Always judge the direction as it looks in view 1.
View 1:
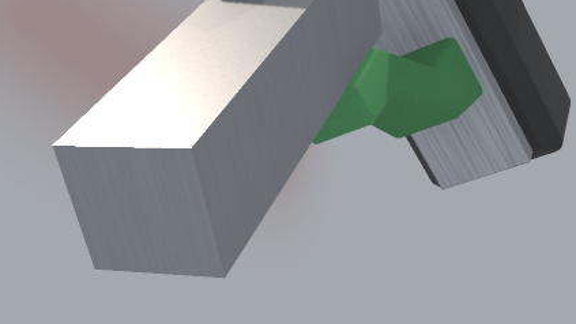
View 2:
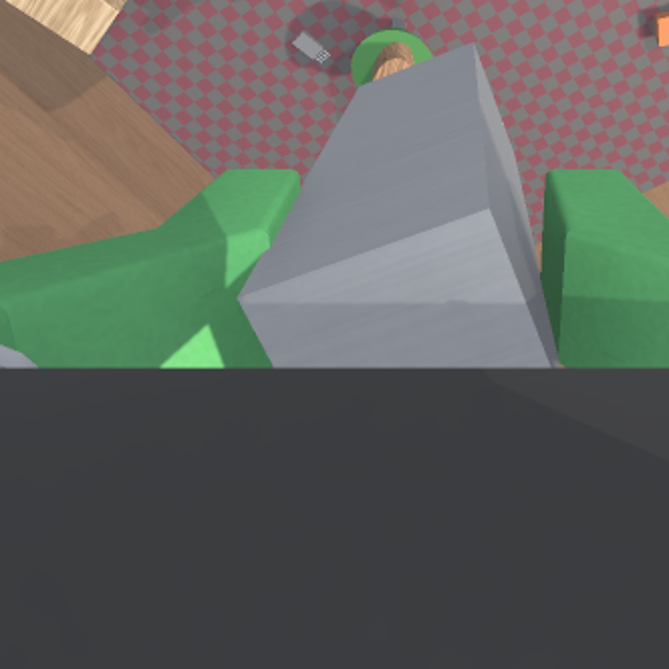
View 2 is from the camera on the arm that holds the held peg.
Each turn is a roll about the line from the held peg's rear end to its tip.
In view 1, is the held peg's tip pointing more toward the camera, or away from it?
Toward

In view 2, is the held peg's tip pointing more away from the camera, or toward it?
Away

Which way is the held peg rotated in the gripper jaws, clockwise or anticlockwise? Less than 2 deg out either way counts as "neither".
Clockwise

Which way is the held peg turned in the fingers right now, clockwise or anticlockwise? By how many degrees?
Clockwise, 21 deg
